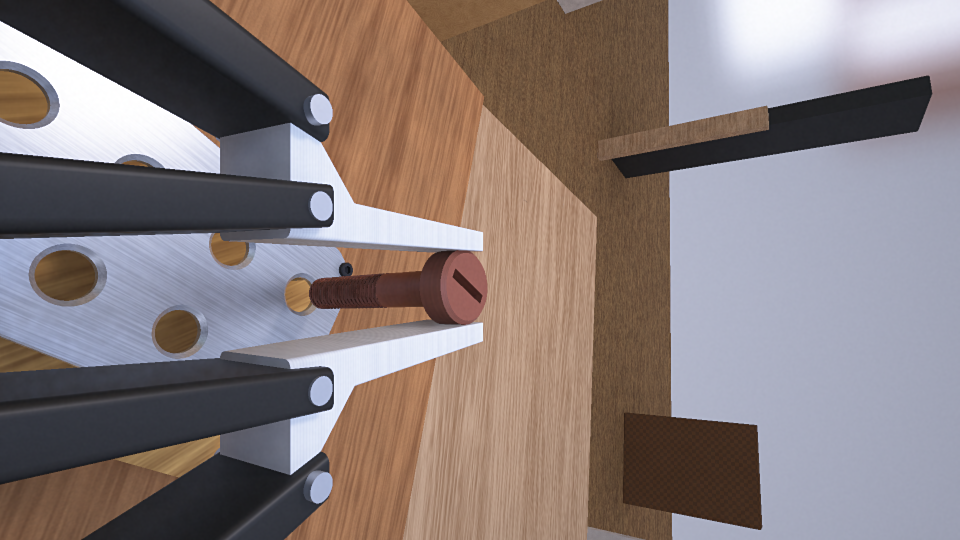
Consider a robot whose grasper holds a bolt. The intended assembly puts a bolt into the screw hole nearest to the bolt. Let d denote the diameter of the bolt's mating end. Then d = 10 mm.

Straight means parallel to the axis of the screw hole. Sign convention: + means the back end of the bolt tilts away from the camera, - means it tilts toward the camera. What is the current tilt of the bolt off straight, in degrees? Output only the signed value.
-2.9
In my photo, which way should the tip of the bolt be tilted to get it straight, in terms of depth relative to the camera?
Toward the camera
